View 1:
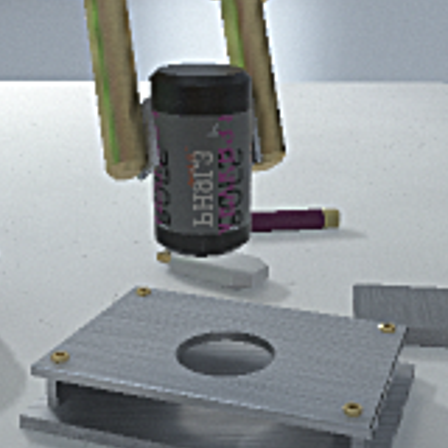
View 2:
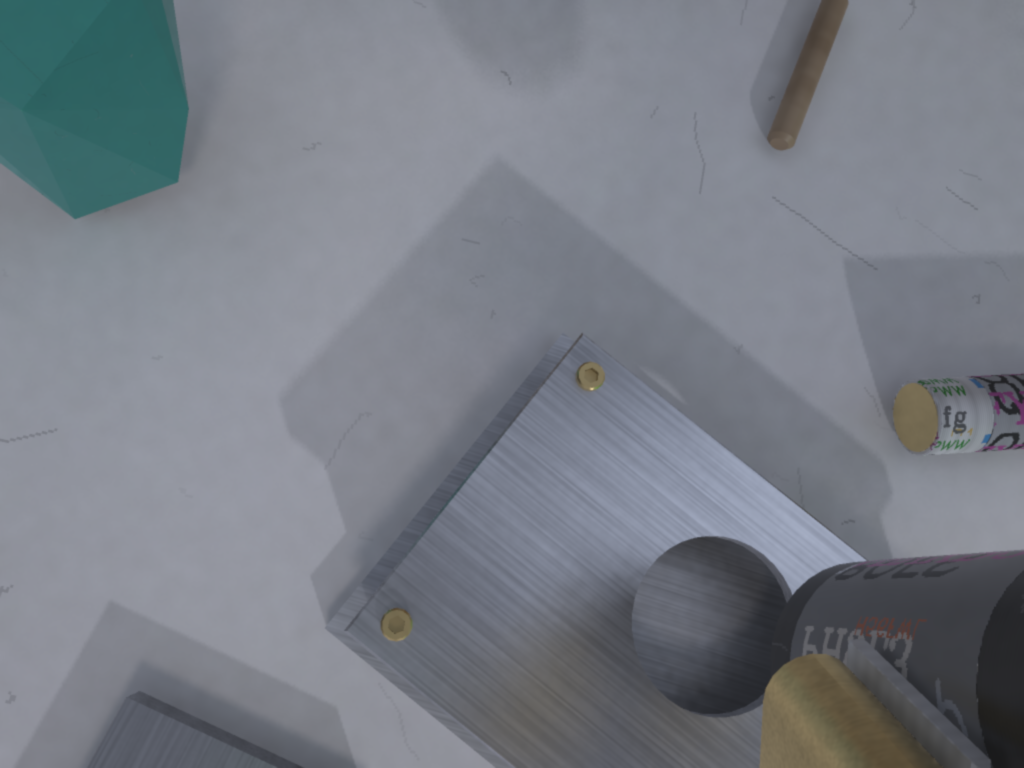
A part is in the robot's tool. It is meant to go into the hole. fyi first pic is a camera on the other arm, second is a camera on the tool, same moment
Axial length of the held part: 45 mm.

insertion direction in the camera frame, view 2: [-0.14, 0.21, 0.97]
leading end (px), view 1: (203, 242)

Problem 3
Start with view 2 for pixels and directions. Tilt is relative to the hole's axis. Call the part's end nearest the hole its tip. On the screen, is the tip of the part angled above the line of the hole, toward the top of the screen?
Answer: No
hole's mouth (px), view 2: (716, 624)
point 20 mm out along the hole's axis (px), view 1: (226, 284)
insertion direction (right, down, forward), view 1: [-0.03, 0.95, 0.30]
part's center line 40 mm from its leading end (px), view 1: (200, 91)
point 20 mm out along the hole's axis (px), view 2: (773, 634)
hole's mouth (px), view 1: (225, 352)
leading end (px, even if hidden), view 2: (861, 669)
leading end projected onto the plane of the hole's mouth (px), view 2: (750, 645)

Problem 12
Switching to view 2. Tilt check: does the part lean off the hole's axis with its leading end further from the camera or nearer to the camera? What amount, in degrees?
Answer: nearer, 1 deg

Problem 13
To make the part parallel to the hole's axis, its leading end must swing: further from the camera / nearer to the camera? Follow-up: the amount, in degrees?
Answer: further, 1 deg
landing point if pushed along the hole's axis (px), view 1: (203, 350)

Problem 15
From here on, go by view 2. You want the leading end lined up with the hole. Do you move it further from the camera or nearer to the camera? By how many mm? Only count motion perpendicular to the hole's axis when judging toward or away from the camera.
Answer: nearer, 6.0 mm

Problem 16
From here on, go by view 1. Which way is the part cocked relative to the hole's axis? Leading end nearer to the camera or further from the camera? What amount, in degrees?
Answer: further, 2 deg

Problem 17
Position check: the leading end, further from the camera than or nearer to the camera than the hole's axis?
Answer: further

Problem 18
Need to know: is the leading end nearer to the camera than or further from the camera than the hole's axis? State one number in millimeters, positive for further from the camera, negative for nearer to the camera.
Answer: 1.5
